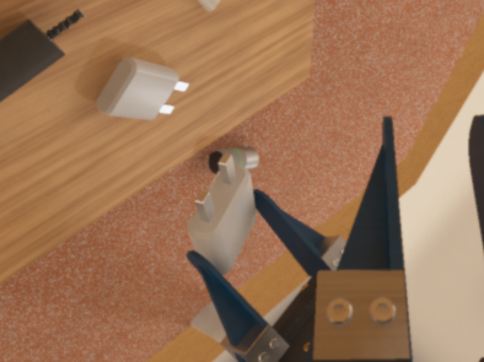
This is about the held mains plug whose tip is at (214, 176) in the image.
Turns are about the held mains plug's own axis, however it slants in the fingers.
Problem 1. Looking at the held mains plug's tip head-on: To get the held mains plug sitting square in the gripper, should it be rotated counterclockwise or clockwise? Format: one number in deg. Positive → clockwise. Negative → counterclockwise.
18
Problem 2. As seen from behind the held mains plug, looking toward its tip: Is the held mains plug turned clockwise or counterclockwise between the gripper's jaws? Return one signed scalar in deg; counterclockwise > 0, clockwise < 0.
-18
